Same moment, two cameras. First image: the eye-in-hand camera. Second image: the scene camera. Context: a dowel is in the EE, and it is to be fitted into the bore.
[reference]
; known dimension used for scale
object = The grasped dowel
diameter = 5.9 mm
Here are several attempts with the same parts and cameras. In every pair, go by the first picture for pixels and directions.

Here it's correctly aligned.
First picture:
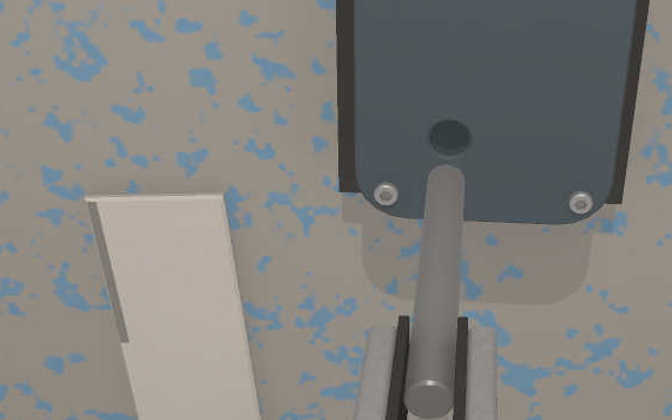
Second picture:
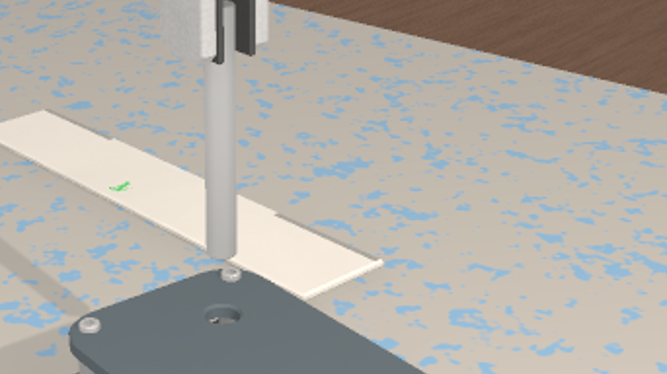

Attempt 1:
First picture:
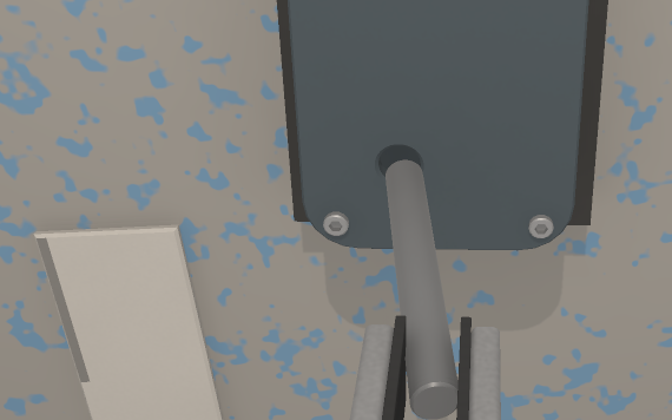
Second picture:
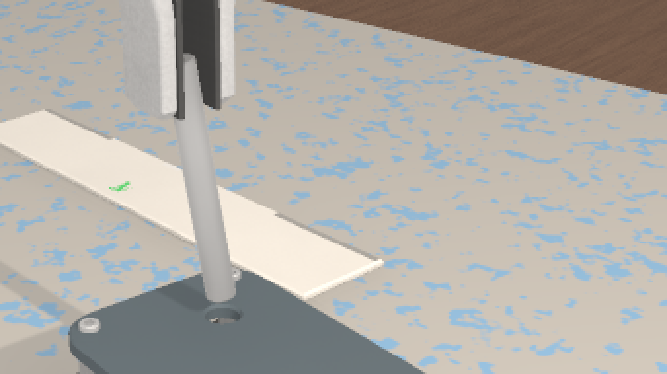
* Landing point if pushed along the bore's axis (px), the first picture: x=406, y=159
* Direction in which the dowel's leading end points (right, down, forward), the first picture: [-0.19, -0.48, 0.85]

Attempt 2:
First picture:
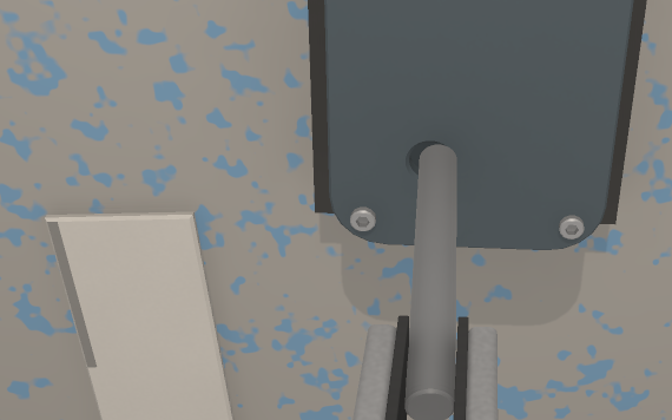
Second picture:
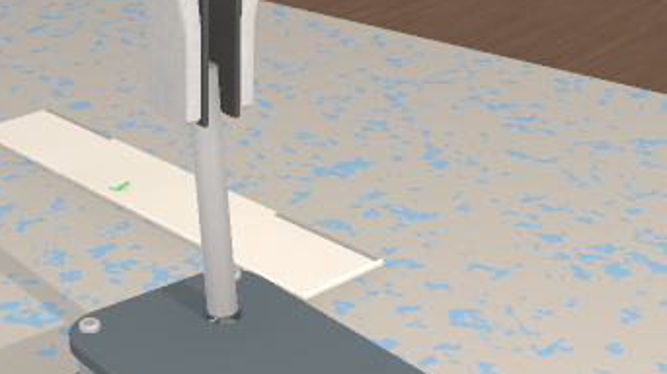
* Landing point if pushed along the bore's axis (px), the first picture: x=438, y=153
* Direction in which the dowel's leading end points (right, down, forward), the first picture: [-0.07, -0.55, 0.83]

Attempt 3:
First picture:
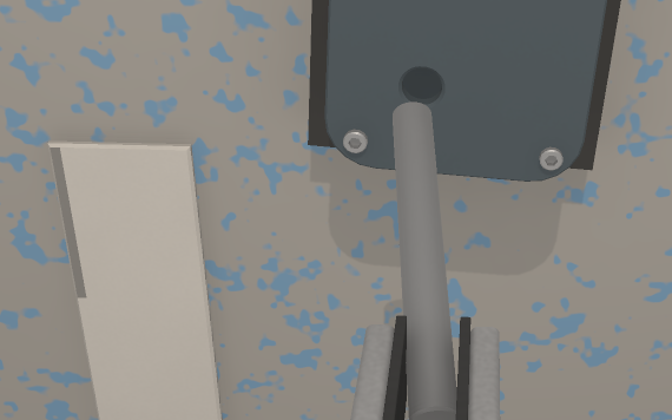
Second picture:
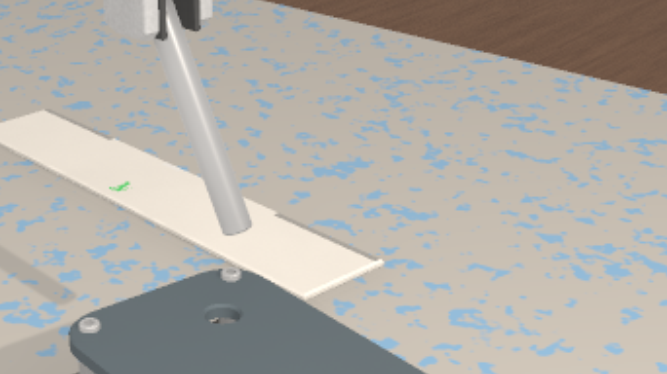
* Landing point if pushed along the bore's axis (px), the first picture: x=420, y=63
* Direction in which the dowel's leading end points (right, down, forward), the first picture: [-0.14, -0.73, 0.67]

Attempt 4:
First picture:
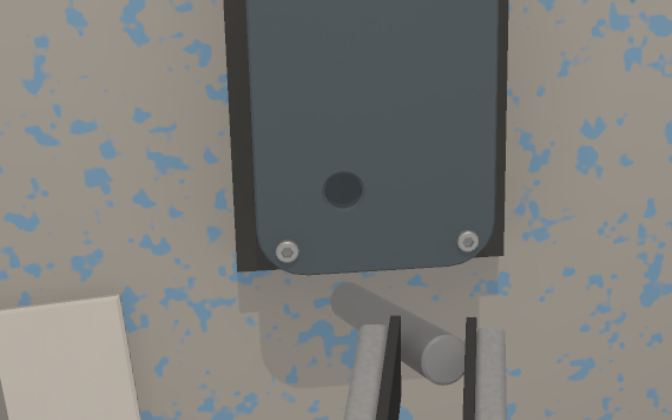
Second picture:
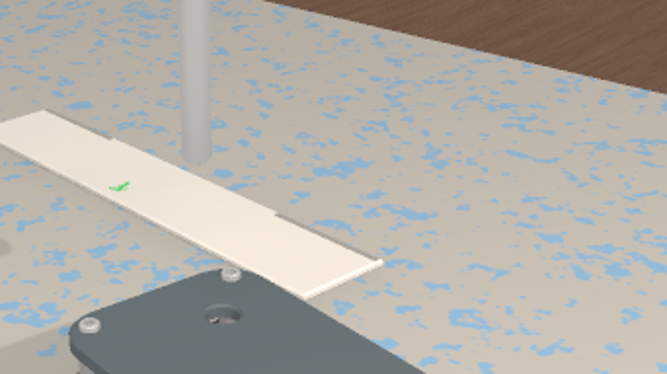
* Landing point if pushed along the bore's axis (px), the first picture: x=341, y=233
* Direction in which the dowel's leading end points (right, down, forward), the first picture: [-0.41, 0.03, 0.91]

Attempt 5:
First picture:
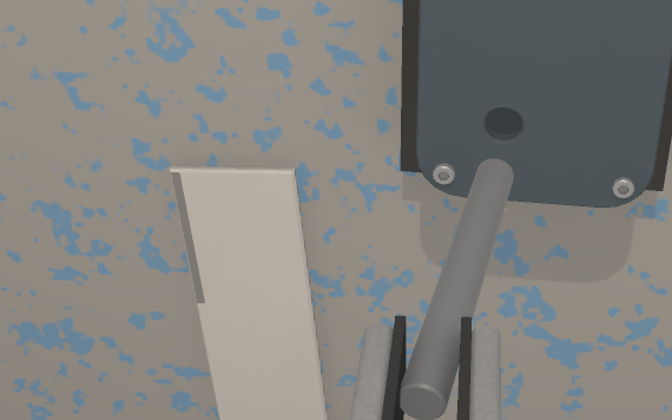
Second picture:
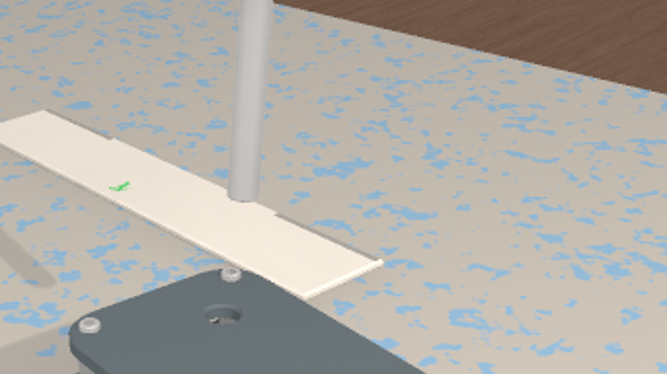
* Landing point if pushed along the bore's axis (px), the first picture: x=504, y=95
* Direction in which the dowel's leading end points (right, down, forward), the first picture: [0.13, -0.49, 0.86]
